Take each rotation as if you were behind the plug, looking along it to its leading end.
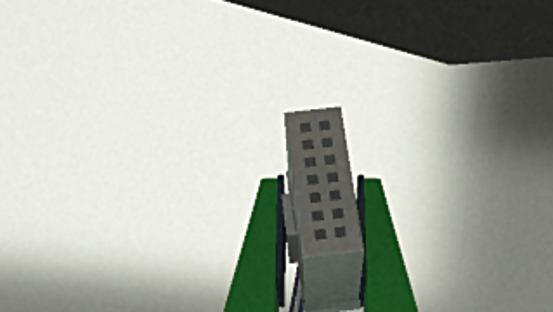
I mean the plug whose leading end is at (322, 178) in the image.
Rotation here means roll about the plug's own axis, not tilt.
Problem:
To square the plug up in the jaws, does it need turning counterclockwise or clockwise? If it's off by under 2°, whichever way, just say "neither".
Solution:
Counterclockwise
